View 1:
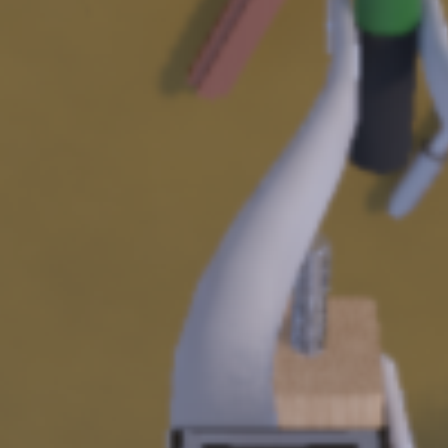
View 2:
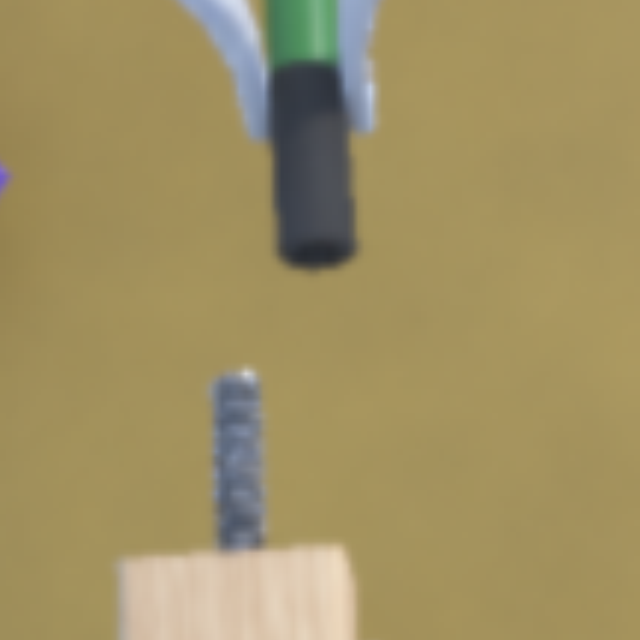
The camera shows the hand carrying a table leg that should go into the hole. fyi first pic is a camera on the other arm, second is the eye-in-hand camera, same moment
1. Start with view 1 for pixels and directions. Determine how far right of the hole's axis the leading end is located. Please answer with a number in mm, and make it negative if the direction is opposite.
-9.9
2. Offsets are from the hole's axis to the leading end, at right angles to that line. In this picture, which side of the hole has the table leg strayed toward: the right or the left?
It has strayed toward the left.
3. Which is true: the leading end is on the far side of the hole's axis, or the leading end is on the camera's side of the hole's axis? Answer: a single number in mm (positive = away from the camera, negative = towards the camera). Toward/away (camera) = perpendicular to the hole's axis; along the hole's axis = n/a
-2.1
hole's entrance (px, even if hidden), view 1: (378, 157)
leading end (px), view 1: (311, 241)
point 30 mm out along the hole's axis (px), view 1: (369, 302)
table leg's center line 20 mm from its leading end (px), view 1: (309, 332)
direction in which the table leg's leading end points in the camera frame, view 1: [0.00, -0.90, -0.43]
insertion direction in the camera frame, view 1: [0.00, -0.90, -0.43]
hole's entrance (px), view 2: (317, 255)
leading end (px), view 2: (236, 381)
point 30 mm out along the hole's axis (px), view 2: (329, 499)
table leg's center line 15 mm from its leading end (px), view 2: (240, 507)
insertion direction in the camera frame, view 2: [-0.01, -0.98, 0.21]
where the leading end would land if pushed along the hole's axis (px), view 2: (231, 257)
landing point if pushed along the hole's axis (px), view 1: (313, 162)
